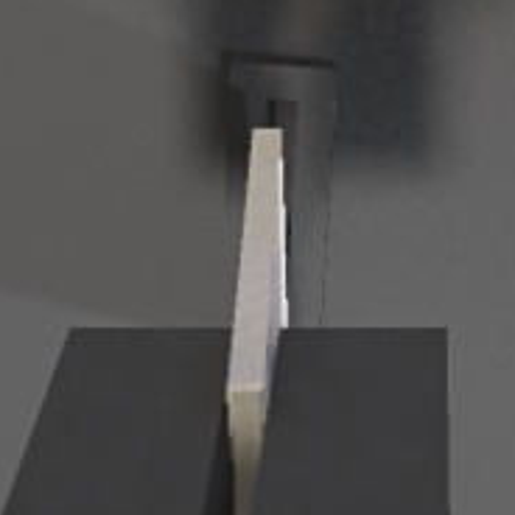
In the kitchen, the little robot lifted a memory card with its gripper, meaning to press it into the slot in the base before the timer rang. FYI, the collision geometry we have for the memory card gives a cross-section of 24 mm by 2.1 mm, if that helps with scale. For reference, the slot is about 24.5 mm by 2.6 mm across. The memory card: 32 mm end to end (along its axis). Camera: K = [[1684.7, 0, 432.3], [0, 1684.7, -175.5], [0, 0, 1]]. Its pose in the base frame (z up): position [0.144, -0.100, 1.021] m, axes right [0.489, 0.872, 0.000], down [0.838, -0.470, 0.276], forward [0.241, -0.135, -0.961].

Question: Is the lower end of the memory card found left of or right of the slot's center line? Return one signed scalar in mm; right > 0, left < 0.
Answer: 0
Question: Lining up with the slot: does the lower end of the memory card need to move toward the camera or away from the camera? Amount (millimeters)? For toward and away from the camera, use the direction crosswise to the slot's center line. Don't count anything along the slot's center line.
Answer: 0 mm
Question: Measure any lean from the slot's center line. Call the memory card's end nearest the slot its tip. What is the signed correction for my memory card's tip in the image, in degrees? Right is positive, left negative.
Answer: 3°
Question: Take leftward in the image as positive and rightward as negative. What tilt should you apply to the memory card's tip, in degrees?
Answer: -3°
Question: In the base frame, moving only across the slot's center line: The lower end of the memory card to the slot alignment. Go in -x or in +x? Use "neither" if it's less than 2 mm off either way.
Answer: neither
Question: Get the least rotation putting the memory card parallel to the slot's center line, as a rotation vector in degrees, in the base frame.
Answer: [2, -3, 0]
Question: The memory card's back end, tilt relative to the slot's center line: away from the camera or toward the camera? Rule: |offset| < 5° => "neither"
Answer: neither
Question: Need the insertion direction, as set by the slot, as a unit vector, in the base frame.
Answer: [0.00, 0.00, -1.00]
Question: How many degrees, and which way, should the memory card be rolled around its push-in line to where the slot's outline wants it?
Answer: 4° clockwise.
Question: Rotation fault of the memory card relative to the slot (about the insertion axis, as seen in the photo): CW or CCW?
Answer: CCW
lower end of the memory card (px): (271, 263)
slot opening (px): (274, 237)
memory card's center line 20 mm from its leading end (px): (260, 427)
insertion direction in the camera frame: [0.00, -0.28, 0.96]
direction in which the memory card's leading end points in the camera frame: [-0.05, -0.31, 0.95]
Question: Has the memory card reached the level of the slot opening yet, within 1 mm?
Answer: no
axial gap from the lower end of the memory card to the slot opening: 4 mm
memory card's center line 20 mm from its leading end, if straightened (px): (244, 418)
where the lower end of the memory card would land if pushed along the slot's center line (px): (276, 238)
